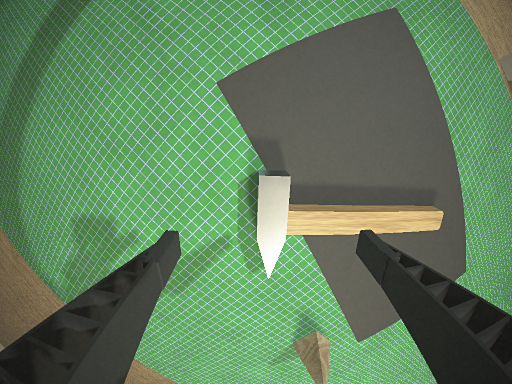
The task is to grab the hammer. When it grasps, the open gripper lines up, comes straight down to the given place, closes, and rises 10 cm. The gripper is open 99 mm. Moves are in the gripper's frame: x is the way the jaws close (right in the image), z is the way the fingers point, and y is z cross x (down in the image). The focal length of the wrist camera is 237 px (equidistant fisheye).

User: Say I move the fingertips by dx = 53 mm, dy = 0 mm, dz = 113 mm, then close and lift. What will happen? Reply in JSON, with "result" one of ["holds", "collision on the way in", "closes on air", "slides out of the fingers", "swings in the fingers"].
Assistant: {"result": "collision on the way in"}

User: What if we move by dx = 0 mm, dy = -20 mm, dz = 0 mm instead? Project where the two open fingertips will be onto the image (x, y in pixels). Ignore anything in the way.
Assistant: (176, 208) and (362, 208)

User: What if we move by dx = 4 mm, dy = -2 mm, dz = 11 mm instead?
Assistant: (190, 231) and (356, 230)

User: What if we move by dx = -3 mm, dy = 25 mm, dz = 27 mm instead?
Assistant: (191, 256) and (332, 256)

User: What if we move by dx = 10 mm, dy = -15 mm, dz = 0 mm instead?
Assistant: (196, 217) and (377, 216)

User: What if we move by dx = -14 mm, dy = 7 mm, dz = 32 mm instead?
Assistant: (174, 230) and (318, 231)

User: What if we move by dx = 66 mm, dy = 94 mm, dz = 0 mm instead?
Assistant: (286, 350) and (399, 332)

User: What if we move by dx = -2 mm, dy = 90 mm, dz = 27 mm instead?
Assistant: (202, 320) and (320, 319)

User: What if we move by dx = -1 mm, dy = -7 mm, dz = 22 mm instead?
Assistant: (186, 216) and (343, 217)
